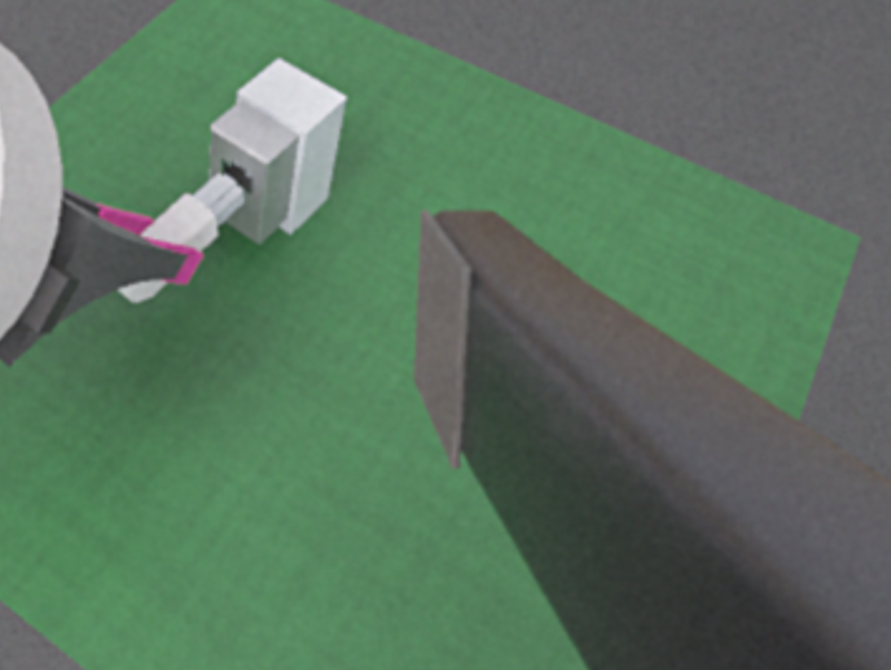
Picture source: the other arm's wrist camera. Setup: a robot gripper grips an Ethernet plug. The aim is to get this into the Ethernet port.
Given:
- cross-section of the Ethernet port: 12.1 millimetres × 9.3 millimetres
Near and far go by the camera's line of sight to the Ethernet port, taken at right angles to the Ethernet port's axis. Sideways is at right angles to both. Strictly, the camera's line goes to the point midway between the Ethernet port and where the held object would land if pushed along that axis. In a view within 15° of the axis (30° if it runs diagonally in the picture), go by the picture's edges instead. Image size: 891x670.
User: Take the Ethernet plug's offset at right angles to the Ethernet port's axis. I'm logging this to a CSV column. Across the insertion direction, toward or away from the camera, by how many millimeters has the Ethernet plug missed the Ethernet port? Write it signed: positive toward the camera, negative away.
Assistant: -2.8

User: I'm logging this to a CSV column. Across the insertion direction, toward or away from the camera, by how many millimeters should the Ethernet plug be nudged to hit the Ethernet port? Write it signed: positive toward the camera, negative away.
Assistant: 2.8

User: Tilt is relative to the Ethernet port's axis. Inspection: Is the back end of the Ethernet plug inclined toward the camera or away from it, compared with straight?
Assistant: The back end is inclined 8.5° away from the camera.

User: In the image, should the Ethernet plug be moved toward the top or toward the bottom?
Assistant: Top

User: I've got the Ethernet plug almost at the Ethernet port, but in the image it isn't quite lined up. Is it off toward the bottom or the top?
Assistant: bottom

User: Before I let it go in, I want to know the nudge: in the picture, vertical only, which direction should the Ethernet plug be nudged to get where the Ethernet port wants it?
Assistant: Up
